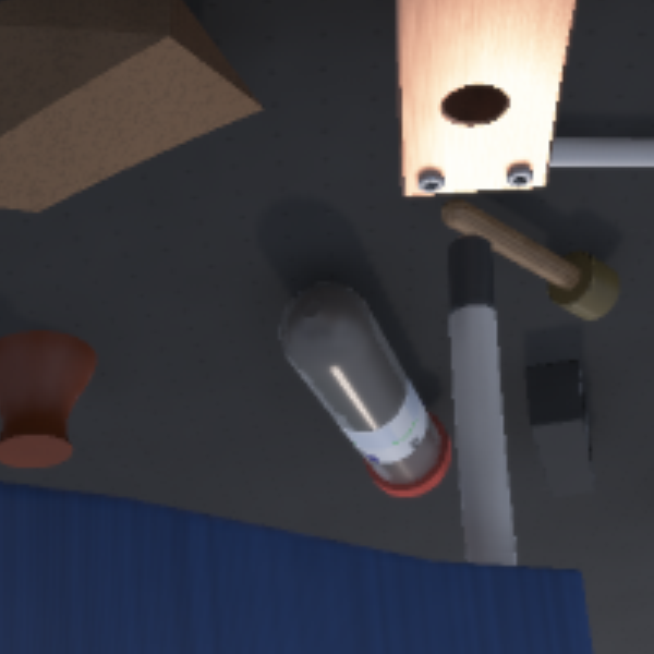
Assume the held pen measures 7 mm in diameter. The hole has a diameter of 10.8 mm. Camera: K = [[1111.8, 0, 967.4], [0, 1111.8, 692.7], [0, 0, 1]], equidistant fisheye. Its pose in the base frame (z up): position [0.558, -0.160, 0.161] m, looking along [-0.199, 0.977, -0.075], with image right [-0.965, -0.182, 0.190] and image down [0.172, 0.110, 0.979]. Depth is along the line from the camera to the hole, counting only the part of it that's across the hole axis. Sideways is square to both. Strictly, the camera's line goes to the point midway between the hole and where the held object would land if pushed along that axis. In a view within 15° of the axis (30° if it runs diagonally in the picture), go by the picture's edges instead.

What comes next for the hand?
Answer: It's lined up and straight, so guide it straight in.
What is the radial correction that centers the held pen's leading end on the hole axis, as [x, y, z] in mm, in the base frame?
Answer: [-1.0, 1.1, 0.0]
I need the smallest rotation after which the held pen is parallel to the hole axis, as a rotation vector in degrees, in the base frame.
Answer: [0, 0, 0]
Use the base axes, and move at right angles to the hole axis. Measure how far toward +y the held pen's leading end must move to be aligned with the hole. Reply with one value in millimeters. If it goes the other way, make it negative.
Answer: +1
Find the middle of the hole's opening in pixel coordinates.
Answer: (475, 105)
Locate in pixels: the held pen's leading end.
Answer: (469, 242)
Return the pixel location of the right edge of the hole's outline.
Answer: (507, 103)
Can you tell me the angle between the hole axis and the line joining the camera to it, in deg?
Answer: 52
